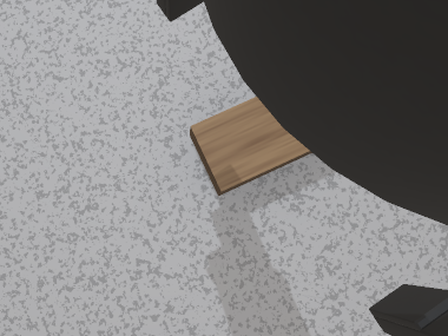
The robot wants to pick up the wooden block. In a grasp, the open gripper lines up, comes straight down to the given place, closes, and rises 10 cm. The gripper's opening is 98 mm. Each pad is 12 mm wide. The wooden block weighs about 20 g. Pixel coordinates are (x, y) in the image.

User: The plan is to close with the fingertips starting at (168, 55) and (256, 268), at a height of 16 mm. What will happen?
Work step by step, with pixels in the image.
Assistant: Way in: clear.
The fingers overlap it by 4 mm from their tips.
Width at the pads: 30 mm
Once gripped, the pads press on it head-on.
Weight: about 20 g
Center of mass: (262, 136), 24 mm horizontally from the middle of where it's gripped
The pads can hold that.
Answer: It's held firmly, and lifts cleanly.
